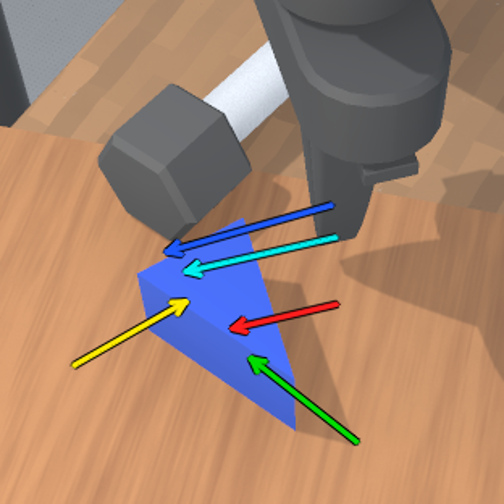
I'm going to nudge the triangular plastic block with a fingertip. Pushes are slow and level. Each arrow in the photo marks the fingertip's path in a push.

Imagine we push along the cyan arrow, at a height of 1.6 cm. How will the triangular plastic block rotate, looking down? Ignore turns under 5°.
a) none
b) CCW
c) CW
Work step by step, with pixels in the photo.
The push goes from [335, 237] to [186, 271].
In the photo, it goes mostly left.
The center of mass is at [226, 316]. Projected to the push's height, it's at [227, 321].
The push's line passes above the center of mass.
Pushing left, above the center of mass, turns it counterclockwise.
Answer: b
